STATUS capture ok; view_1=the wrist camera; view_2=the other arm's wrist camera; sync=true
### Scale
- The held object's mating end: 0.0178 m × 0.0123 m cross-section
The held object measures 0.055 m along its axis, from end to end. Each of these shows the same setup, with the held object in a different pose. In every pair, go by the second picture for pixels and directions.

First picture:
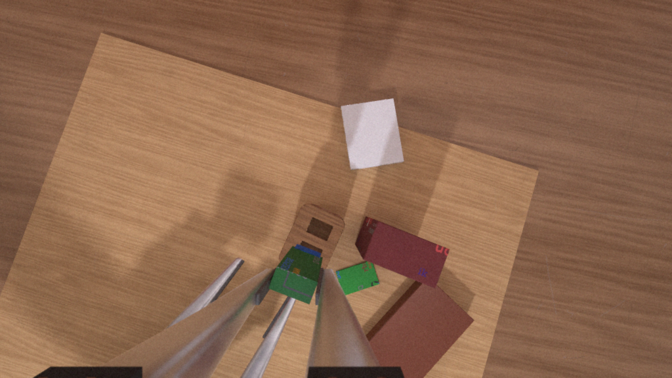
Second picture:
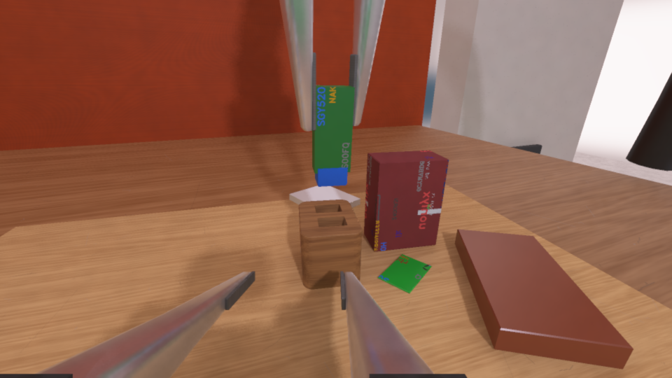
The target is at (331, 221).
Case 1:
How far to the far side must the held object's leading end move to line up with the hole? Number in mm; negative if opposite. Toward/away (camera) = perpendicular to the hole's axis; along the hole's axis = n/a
-2
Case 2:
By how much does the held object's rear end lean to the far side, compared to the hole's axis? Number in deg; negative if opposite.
-3
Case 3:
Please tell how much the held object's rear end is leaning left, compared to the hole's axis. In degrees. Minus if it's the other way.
-1

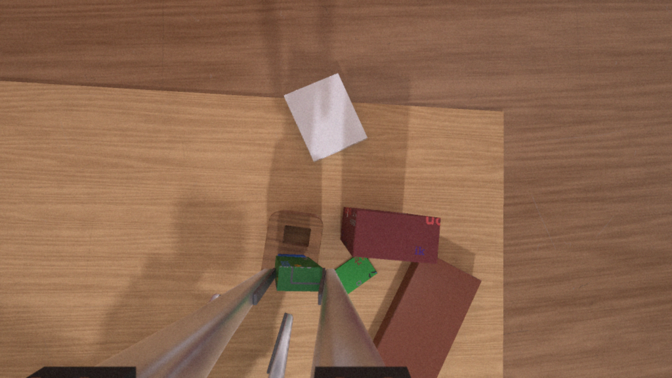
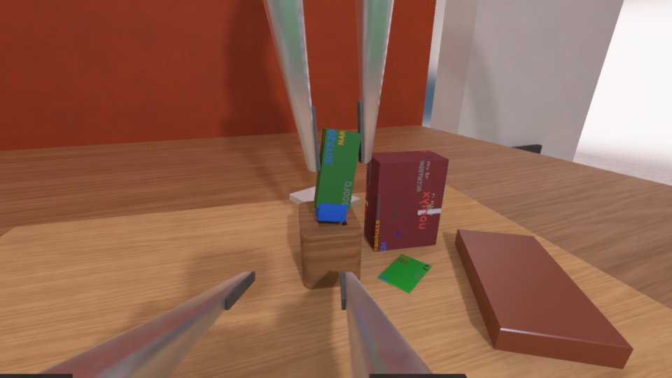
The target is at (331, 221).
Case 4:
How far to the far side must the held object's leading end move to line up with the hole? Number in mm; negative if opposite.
-1
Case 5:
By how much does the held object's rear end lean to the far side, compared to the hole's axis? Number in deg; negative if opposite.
+7
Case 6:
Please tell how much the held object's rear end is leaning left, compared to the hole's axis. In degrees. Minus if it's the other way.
-8

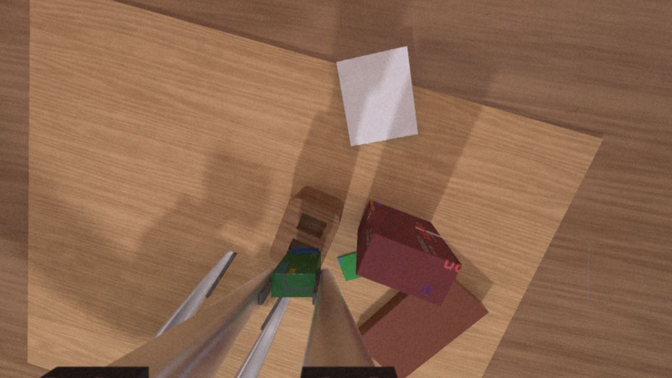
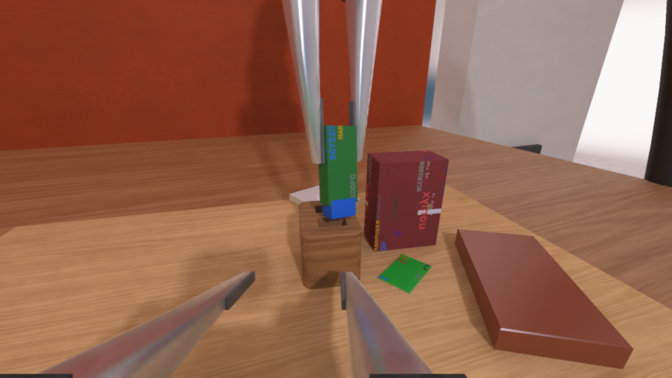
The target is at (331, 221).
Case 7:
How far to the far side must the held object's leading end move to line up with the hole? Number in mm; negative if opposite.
0
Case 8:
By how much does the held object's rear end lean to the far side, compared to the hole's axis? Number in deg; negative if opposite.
+13
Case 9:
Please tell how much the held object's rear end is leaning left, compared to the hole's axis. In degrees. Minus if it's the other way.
+2

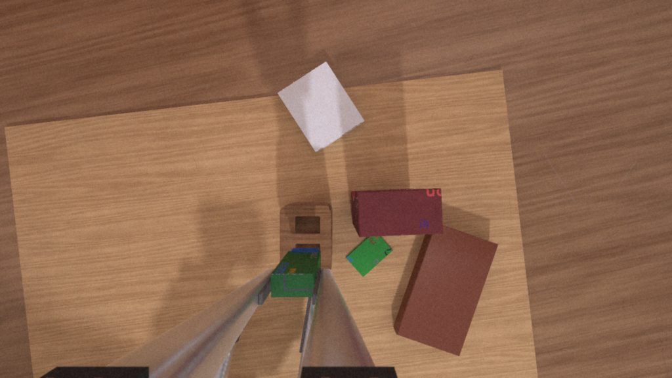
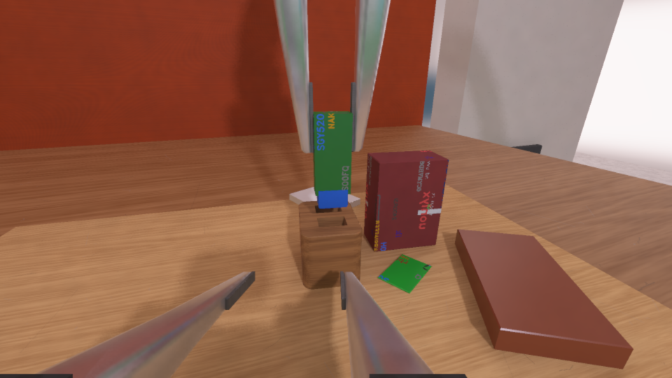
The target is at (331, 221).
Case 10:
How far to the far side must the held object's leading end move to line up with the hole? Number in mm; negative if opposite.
0
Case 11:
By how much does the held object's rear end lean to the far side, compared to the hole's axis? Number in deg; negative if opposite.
0
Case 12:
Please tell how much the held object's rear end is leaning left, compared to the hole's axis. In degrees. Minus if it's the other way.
0

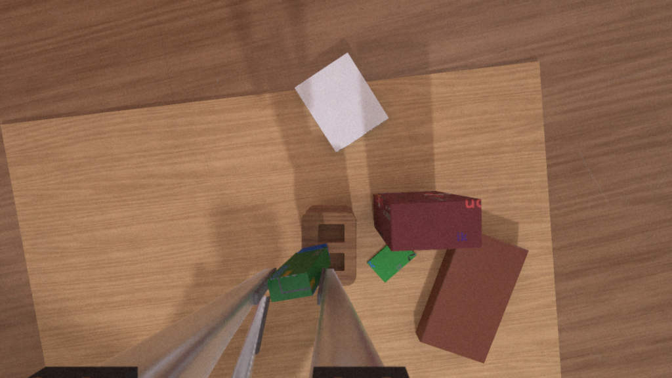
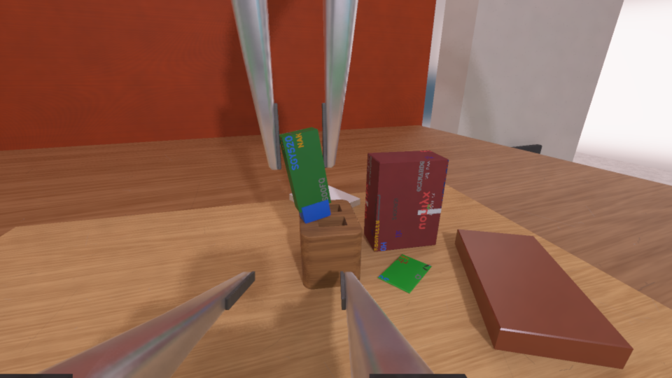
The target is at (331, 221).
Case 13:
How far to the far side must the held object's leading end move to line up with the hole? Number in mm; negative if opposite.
-5
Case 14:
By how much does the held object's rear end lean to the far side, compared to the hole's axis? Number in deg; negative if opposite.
-1
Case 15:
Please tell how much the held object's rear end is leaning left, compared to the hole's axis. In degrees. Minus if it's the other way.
+9

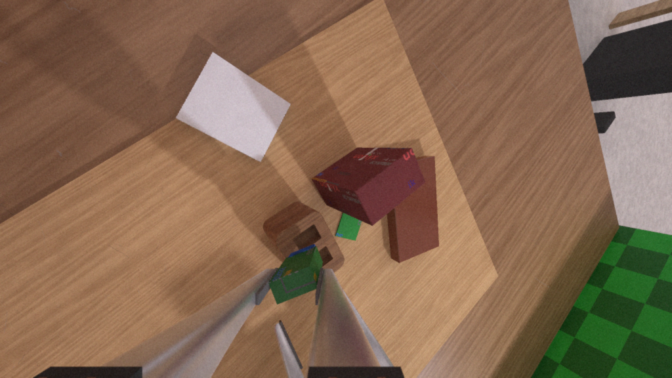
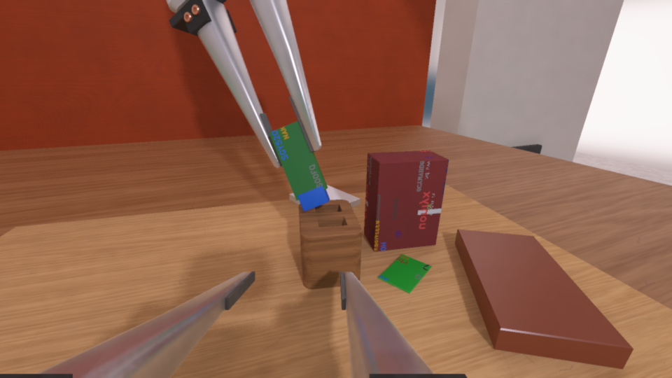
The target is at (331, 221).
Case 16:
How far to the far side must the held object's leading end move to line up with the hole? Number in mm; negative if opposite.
-11
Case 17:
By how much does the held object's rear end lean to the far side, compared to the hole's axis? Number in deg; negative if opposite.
+19
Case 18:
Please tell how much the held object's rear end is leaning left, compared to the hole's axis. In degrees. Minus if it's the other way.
+21
